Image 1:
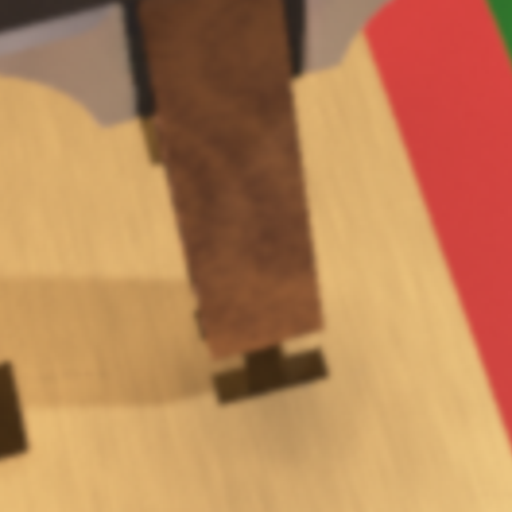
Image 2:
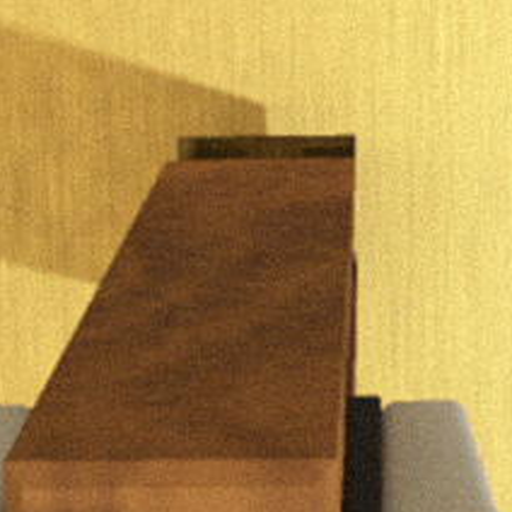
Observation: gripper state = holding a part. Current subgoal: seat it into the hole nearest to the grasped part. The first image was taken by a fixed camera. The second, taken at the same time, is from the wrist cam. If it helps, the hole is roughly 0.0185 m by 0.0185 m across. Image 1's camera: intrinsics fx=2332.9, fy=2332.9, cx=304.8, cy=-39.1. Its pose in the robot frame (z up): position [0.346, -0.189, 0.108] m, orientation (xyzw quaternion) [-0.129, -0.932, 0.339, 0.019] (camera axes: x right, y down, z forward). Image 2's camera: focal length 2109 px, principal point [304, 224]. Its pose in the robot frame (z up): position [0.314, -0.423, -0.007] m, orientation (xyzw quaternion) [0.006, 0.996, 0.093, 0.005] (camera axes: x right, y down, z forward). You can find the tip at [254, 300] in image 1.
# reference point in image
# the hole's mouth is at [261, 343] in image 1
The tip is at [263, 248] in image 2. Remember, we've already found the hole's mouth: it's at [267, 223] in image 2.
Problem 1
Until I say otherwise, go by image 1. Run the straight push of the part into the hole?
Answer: Yes. It's lined up and straight, so guide it straight in.

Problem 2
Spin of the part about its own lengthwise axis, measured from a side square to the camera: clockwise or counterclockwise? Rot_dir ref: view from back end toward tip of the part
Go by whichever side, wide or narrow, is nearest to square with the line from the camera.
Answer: counterclockwise
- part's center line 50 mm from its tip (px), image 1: [223, 124]
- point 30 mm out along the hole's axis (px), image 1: [247, 243]
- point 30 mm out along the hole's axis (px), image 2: [259, 284]
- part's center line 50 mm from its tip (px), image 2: [227, 396]
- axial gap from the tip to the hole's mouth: 13.5 mm
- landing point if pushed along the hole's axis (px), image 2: [266, 223]
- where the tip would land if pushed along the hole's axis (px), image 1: [260, 344]

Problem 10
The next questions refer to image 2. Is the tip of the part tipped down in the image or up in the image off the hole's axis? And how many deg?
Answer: up, 1°
